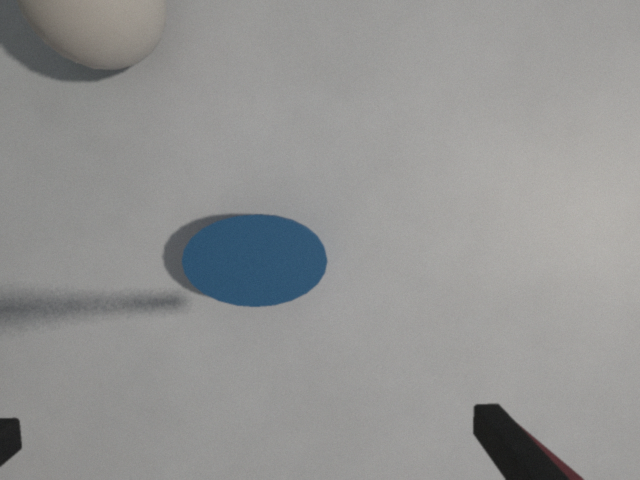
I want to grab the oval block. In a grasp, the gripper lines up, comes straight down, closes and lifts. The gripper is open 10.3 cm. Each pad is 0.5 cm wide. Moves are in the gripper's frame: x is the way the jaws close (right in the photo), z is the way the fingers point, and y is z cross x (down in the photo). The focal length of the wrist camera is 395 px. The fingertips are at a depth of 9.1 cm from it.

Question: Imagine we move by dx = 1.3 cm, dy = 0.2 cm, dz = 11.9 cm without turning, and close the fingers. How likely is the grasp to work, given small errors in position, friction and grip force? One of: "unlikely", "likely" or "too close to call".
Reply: unlikely

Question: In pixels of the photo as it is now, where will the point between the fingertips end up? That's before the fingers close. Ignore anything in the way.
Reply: [309, 302]
